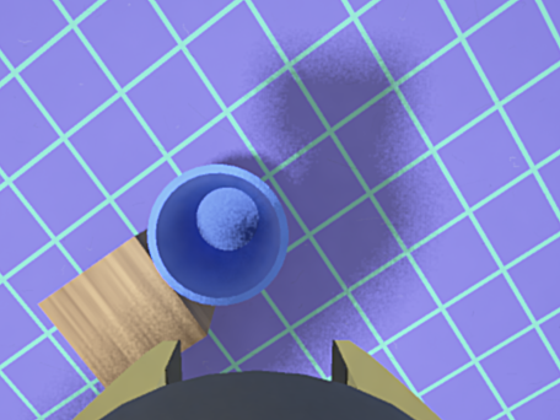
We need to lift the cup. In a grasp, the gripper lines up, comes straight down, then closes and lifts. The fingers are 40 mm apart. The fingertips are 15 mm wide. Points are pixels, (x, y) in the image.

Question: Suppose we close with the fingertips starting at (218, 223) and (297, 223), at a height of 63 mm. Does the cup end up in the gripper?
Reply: Yes
